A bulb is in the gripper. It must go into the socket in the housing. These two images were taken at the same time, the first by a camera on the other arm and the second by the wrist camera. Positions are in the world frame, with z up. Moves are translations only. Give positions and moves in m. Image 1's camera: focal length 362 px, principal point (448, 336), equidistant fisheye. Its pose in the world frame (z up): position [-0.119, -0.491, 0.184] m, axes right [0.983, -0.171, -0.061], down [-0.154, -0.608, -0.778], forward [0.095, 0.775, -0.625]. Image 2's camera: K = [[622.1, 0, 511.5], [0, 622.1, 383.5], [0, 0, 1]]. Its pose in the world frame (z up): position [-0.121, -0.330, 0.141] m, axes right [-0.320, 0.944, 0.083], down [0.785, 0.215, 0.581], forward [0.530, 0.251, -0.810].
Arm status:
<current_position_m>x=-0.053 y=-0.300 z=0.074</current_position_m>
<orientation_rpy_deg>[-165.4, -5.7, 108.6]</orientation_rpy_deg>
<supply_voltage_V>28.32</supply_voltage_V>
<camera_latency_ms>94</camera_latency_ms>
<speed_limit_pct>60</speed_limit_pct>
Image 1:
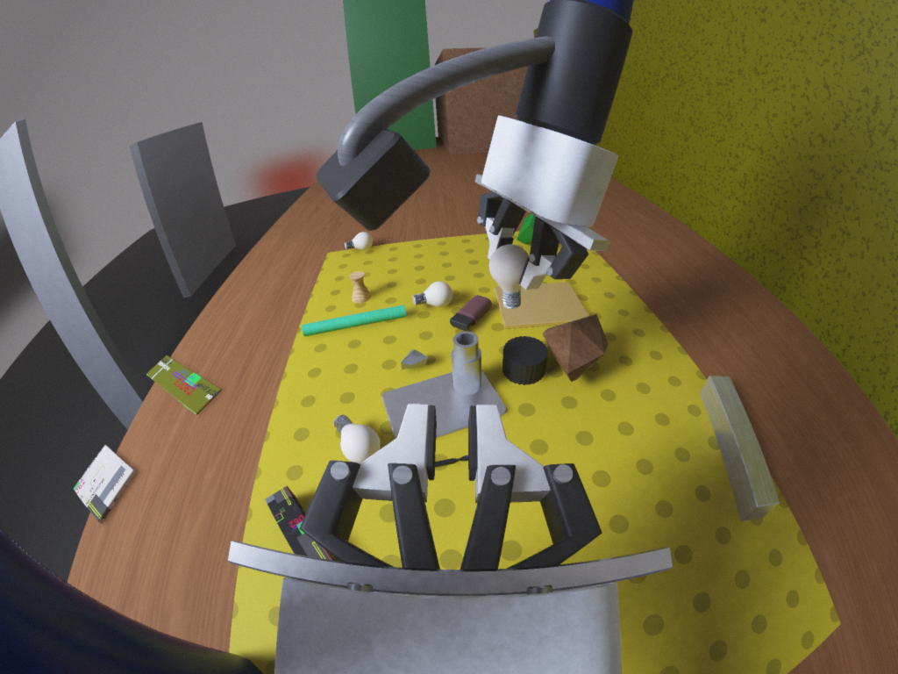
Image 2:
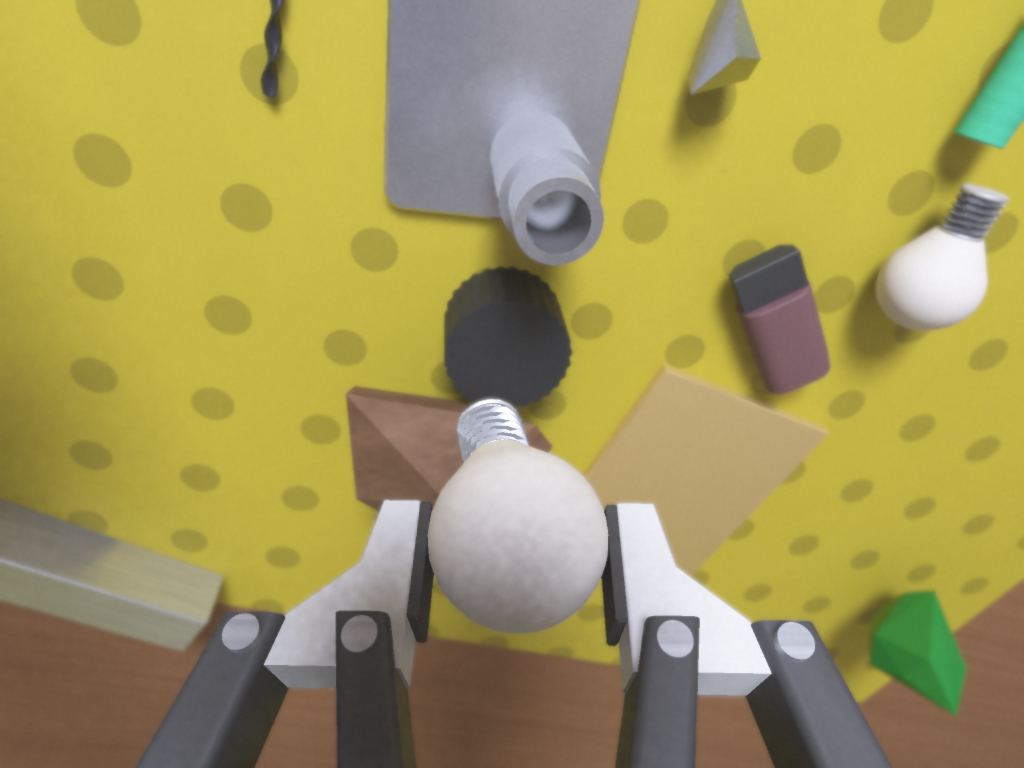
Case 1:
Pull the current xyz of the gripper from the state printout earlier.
x=-0.053 y=-0.300 z=0.074
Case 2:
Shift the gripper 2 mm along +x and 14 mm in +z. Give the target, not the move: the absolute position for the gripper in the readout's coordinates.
x=-0.051 y=-0.300 z=0.088
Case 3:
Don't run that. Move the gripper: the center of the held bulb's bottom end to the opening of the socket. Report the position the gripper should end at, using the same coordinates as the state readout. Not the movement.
x=-0.084 y=-0.294 z=0.046
